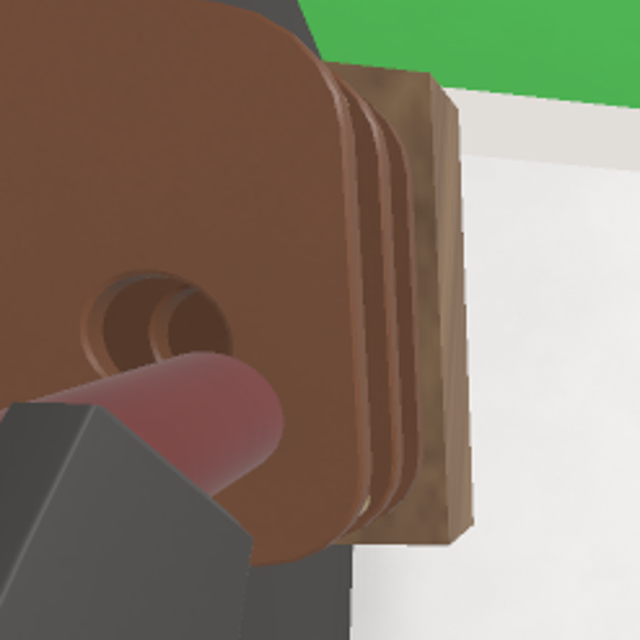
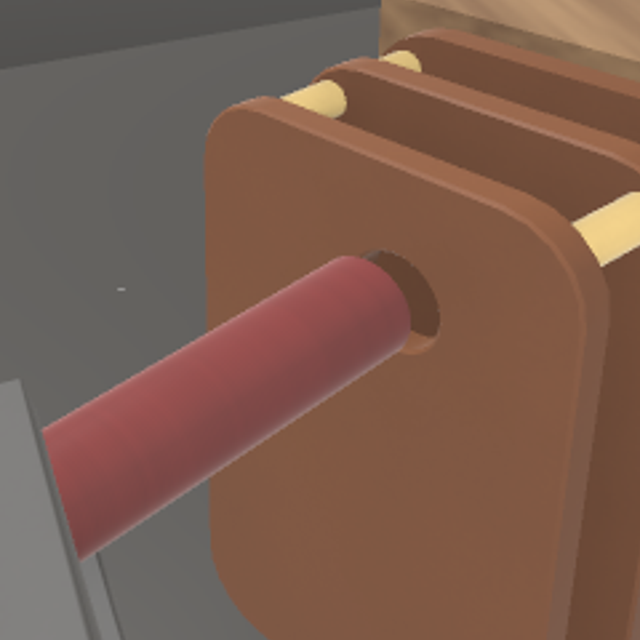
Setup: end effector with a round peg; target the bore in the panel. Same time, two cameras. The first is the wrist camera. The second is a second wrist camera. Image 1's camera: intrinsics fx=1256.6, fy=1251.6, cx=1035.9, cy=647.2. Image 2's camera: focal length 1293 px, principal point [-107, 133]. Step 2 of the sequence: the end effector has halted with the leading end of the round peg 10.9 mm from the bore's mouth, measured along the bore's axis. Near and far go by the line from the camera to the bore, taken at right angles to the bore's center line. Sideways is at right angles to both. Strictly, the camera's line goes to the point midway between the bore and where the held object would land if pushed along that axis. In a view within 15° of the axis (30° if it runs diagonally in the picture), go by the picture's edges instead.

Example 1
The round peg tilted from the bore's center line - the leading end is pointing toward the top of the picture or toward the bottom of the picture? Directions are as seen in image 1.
Up
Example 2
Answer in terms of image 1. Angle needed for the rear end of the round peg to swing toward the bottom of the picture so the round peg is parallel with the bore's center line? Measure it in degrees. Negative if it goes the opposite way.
-6
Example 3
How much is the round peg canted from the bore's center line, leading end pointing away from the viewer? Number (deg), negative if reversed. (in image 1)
1
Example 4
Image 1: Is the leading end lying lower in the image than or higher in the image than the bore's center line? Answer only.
Lower
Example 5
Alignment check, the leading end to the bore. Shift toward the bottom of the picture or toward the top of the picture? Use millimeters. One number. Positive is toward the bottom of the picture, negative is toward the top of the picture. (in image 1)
-6.8
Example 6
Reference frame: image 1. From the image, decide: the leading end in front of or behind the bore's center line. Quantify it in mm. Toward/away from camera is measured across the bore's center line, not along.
7.3 mm in front
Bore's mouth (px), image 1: [157, 337]
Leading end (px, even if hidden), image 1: [218, 411]
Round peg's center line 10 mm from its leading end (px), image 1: [183, 428]
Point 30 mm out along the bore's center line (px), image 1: [4, 329]
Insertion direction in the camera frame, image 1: [-0.28, -0.21, 0.94]
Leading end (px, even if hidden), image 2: [372, 300]
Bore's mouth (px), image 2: [393, 301]
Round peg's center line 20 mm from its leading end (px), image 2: [243, 380]
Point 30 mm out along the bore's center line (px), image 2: [190, 406]
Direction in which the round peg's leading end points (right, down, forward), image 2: [0.80, -0.32, 0.51]
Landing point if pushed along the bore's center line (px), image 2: [444, 263]
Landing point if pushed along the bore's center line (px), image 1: [255, 407]
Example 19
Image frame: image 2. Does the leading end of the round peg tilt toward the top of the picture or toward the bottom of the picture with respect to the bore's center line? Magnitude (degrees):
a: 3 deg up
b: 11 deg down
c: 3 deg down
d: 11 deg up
a
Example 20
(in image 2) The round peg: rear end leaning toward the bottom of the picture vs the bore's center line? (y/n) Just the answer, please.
Yes
